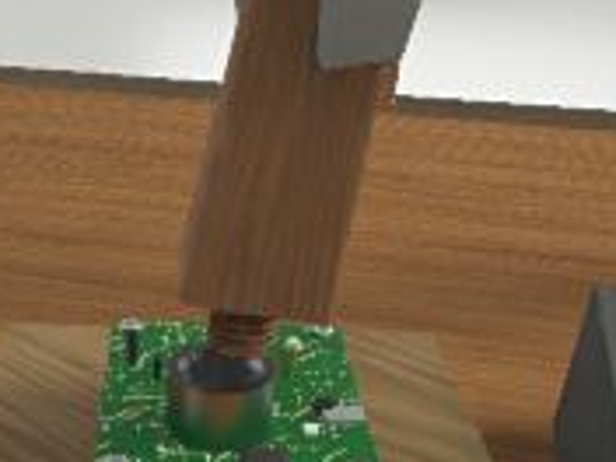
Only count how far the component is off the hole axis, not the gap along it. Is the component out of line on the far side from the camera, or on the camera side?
On the far side from the camera, 4 mm.

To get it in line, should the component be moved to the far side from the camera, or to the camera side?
To the camera side, 4 mm.

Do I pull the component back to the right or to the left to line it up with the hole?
left

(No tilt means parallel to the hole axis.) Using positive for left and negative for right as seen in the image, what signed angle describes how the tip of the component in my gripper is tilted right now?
8°
